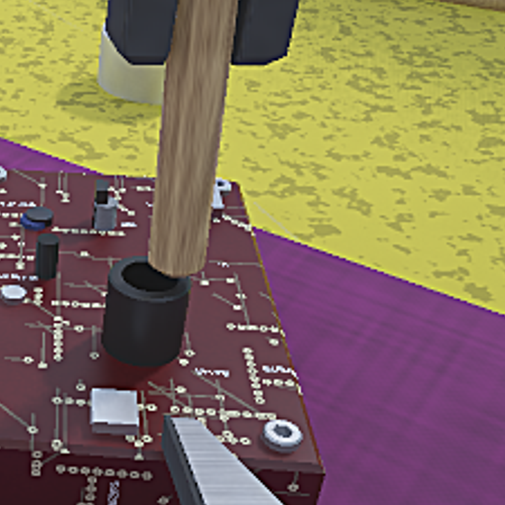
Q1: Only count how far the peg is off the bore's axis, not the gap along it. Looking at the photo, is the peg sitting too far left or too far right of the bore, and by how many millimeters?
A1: Too far right, 3.8 mm
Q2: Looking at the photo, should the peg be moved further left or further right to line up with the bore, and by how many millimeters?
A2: Further left, 3.8 mm
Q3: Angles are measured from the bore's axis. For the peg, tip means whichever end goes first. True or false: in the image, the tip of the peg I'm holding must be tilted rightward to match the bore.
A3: False
